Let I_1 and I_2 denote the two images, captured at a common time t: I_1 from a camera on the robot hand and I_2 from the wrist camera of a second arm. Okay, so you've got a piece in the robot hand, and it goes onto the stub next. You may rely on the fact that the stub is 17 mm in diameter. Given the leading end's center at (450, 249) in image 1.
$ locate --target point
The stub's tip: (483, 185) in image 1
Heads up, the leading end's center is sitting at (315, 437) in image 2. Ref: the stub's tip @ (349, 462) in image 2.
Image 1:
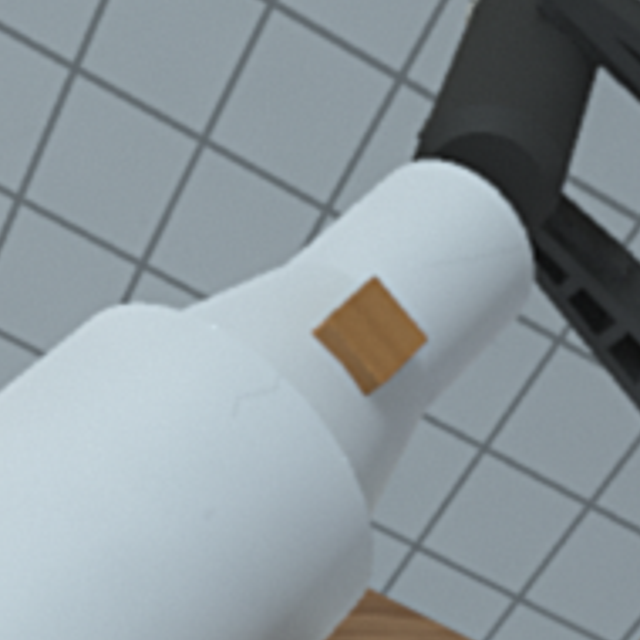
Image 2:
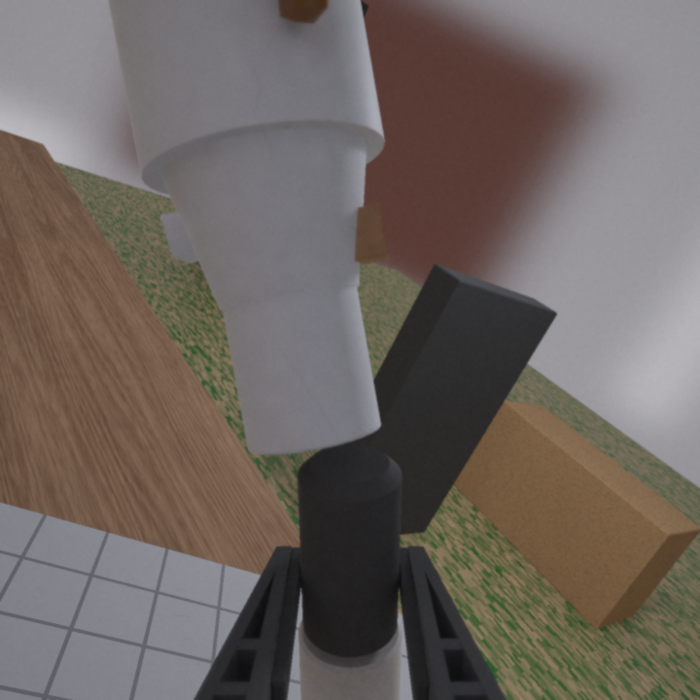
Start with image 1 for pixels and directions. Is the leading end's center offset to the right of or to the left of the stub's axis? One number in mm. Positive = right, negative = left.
-1.1
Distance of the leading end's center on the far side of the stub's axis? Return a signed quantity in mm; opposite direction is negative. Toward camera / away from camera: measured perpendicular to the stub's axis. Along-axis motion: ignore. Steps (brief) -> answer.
Image 1: leading end at (450, 249), stub at (483, 185)
Image 2: leading end at (315, 437), stub at (349, 462)
Let g be the gap along the axis, d the offset away from image 1's camera, and s the offset to the right in image 1
s ≈ -1.1 mm
In image 1 it looks 7.4 mm out along the axis: 0.57 g + 0.82 d = 7.4
In image 2 it looks 3.9 mm out along the axis: 0.87 g - 0.19 d - 0.46 s = 3.9
Solving: g = 5.1 mm, d = 5.5 mm
Final answer: +5.5
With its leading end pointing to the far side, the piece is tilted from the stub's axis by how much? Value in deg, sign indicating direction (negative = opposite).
-3
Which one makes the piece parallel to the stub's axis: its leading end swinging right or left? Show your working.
Leading end at (450, 249)
50 mm back along its center line: (168, 517)
If it were straight, that would be at (331, 582)
The difference has a component of 177.4 px left
At about 10.74 px/mm, that's 177.4 / 10.74 = 16.5 mm
Its back end leans asin(16.5 / 50) = 19° that way, so its leading end points right
Final answer: Left
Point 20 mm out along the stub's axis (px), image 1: (443, 299)
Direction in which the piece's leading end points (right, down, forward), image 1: [0.61, -0.64, 0.46]
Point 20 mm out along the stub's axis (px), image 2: (349, 345)
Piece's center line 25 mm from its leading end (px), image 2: (286, 281)
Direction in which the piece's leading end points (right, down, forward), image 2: [0.17, 0.98, 0.04]
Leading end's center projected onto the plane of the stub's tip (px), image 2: (315, 465)
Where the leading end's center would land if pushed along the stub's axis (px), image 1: (460, 222)
